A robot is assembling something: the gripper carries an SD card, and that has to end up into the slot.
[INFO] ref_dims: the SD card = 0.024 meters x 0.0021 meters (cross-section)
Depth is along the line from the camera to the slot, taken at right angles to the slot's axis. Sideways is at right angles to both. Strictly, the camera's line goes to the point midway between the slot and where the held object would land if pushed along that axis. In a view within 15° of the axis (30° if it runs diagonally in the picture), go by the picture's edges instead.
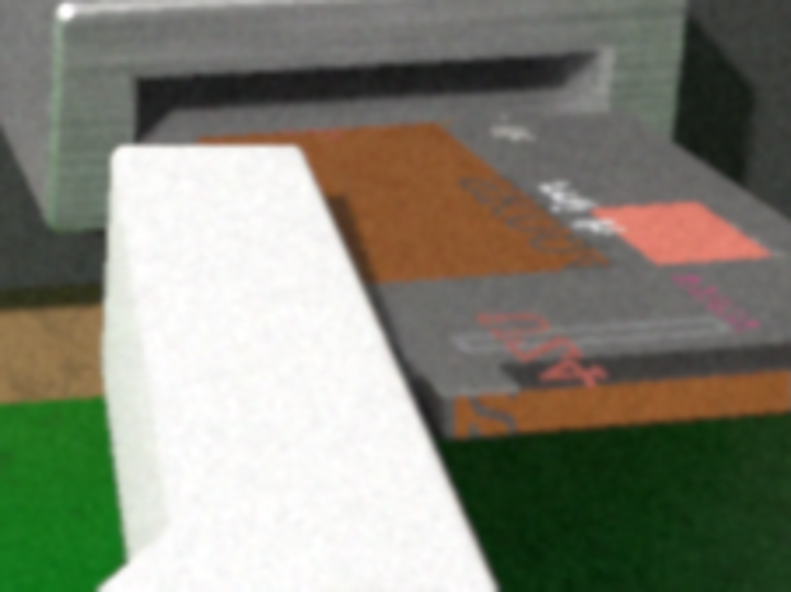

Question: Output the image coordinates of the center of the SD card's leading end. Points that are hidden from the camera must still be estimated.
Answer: (411, 141)
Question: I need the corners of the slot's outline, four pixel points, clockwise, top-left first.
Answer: (139, 81), (605, 55), (598, 126), (135, 154)
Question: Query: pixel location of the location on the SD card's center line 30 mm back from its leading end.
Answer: (691, 376)
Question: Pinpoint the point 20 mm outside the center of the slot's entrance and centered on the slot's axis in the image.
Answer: (529, 309)
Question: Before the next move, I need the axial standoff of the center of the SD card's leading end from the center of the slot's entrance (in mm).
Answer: 1.5 mm
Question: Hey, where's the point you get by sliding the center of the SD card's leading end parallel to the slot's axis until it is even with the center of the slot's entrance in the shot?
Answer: (401, 127)
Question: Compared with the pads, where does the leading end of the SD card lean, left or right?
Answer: Left
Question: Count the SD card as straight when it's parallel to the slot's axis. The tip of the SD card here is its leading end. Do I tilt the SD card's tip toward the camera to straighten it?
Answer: Yes.
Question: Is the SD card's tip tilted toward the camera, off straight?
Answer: No.
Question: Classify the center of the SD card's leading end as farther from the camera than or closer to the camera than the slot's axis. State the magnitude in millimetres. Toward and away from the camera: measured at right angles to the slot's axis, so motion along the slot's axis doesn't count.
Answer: Farther, 2.3 mm
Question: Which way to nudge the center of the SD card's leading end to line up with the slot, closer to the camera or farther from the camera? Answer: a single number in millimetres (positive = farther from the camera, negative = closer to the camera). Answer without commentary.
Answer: -2.3
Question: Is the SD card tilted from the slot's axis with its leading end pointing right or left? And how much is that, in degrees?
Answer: Left, 6.1°
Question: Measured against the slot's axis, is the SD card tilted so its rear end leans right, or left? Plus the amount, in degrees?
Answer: Right, 6.1°
